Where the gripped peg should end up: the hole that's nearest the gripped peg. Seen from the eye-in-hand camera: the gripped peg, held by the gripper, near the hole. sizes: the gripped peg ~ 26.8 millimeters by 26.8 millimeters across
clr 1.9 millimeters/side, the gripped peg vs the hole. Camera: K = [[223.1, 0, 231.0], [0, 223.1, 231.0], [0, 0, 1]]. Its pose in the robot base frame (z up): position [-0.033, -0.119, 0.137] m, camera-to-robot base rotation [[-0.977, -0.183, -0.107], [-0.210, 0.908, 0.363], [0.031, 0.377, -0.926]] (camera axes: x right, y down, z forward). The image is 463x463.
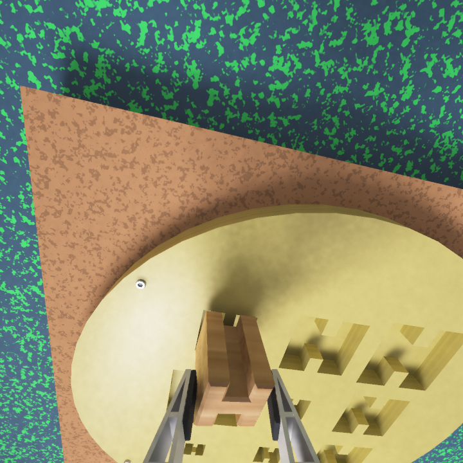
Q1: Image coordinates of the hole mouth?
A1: (225, 334)
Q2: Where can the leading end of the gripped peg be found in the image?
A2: (224, 330)
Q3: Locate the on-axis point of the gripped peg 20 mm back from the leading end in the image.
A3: (228, 364)
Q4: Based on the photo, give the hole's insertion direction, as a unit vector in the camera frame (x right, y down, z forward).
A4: [-0.03, -0.38, 0.93]
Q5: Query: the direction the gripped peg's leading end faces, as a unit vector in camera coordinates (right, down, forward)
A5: [-0.12, -0.39, 0.91]
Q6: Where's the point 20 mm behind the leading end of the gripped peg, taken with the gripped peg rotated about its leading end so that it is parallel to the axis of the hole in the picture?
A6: (224, 364)
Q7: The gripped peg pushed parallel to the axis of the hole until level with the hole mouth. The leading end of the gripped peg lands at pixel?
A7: (224, 326)
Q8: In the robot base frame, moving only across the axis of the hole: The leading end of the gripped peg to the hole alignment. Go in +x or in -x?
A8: -x
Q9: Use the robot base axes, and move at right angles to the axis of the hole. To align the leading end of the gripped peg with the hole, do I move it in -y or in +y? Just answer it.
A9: +y
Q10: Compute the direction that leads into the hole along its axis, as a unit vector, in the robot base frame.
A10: [0.00, 0.00, -1.00]
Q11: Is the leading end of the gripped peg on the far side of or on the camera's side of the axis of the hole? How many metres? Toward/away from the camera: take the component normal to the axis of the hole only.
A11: 0.0059 m to the camera's side
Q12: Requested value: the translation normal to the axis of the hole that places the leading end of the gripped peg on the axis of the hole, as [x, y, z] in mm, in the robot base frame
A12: [-1.6, 5.7, 0.0]
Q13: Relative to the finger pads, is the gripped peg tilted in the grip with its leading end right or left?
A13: left
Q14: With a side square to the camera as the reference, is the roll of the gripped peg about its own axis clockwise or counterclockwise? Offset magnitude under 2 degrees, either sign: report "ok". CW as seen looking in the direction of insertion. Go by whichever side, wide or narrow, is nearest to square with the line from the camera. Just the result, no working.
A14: clockwise
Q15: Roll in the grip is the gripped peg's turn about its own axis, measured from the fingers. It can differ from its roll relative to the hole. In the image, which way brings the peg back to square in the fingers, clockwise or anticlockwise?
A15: anticlockwise
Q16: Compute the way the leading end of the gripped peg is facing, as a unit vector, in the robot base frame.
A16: [0.09, 0.00, -1.00]
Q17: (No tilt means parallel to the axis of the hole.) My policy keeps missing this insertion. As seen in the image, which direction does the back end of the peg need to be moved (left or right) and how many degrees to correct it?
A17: Left, 5 degrees
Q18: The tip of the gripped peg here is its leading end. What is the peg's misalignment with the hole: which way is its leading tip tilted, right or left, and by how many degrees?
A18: Left, 5 degrees
